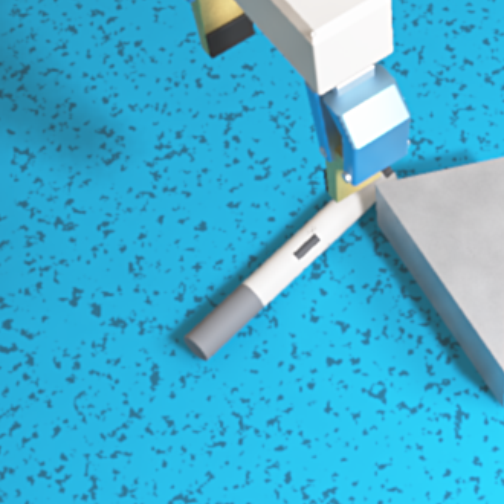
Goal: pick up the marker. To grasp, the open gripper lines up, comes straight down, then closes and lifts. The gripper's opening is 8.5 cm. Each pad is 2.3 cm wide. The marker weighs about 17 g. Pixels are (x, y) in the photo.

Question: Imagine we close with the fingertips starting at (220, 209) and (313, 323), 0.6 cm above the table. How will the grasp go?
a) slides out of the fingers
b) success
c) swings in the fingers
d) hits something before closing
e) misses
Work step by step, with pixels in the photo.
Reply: Way in: clear.
The fingers overlap it by 1.1 cm from their tips.
Width at the pads: 1.7 cm
Once gripped, the pads press on it head-on.
Weight: about 17 g
Center of mass: (293, 257), 1.3 cm horizontally from the middle of where it's gripped
The pads can hold that.
Answer: b
